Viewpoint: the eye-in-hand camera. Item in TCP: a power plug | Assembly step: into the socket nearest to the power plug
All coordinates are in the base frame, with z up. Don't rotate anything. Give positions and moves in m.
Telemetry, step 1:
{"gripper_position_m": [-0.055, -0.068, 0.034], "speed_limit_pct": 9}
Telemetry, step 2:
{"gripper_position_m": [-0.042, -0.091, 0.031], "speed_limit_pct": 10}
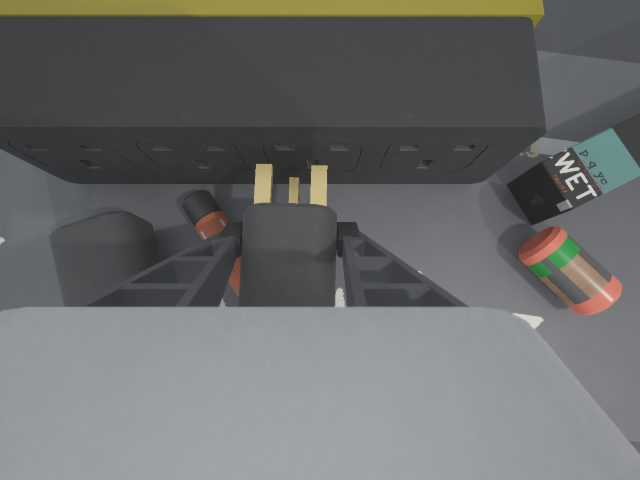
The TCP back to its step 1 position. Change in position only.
[-0.013, 0.023, 0.003]
